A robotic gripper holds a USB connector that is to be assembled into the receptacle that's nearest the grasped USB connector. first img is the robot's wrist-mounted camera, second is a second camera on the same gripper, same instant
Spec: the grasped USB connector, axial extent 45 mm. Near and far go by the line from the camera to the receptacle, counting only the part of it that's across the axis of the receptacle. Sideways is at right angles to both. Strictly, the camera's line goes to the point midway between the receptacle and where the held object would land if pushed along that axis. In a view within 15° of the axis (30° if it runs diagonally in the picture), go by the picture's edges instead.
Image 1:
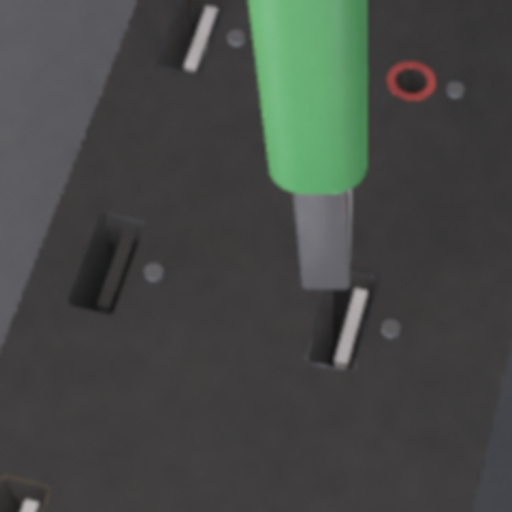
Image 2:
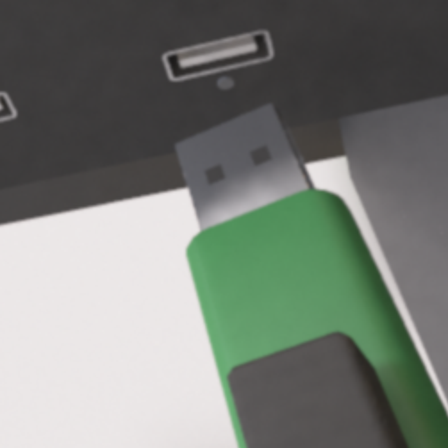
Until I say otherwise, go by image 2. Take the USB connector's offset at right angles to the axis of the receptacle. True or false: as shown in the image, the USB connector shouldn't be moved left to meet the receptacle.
True
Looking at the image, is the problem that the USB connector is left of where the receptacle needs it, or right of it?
It's left of it.
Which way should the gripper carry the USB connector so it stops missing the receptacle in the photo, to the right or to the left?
It should carry it to the right.
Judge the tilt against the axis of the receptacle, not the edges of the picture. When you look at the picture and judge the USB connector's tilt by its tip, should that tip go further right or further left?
The tip should go further right.
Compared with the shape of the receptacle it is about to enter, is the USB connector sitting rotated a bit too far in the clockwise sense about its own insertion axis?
No
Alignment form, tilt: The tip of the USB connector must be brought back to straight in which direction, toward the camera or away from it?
The tip must be brought back 4° toward the camera.
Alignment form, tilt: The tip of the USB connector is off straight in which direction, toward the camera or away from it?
The tip is off straight by 4° away from the camera.
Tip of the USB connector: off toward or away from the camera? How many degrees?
Away, 4°
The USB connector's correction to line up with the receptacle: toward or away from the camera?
Away
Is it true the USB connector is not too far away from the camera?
Yes
